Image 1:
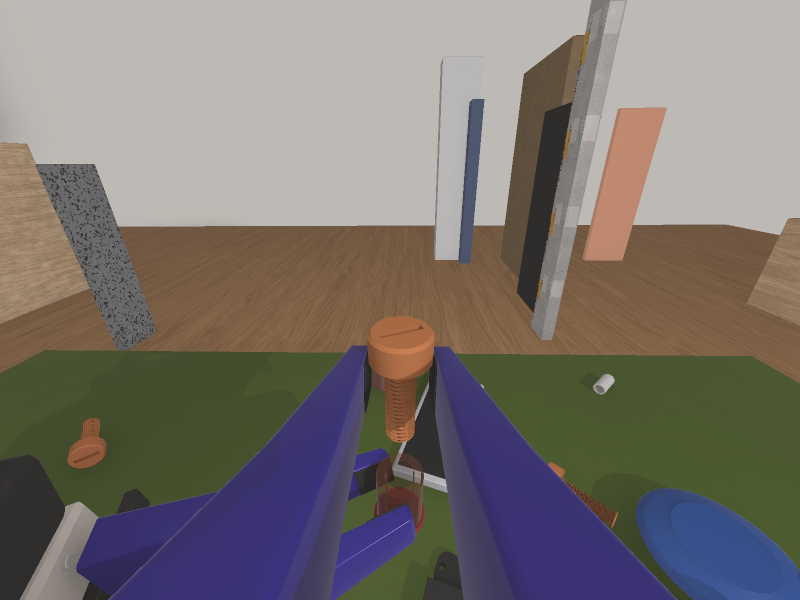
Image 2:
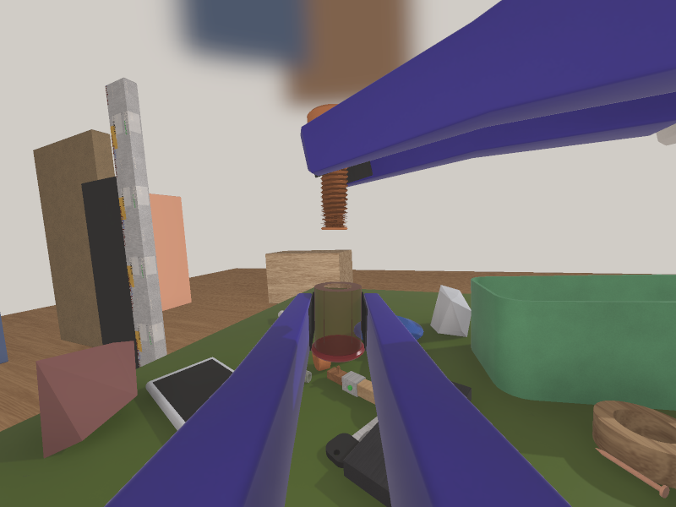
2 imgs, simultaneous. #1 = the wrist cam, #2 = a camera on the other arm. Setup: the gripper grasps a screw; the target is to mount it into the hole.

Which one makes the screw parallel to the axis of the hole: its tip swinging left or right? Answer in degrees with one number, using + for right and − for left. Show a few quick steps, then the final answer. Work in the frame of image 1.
Tip at (400, 430)
30 mm back along its center line: (400, 372)
If it were straight, that would be at (401, 372)
The difference has a component of 0.5 px left
At about 2.77 px/mm, that's 0.5 / 2.77 = 0.2 mm
Its back end leans asin(0.2 / 30) = 0° that way
Final answer: 0
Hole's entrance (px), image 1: (399, 474)
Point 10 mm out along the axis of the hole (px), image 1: (400, 459)
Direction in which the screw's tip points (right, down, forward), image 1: [0.00, 0.89, 0.45]
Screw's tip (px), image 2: (334, 229)
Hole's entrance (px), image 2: (338, 286)
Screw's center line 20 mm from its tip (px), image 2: (334, 182)
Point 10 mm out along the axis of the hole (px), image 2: (338, 263)
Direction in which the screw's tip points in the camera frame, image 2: [0.00, 1.00, 0.09]
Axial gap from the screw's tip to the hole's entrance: 24.9 mm
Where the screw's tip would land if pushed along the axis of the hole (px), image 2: (334, 286)
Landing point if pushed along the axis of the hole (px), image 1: (399, 470)
